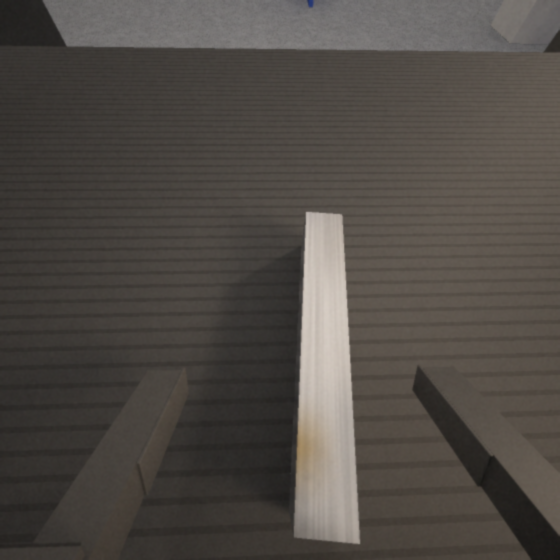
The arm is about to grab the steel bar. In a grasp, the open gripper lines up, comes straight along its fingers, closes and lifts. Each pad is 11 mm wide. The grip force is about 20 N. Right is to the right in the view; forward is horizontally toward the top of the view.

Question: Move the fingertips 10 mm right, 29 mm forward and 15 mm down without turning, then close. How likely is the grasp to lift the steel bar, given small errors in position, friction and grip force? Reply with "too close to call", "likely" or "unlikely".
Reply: likely
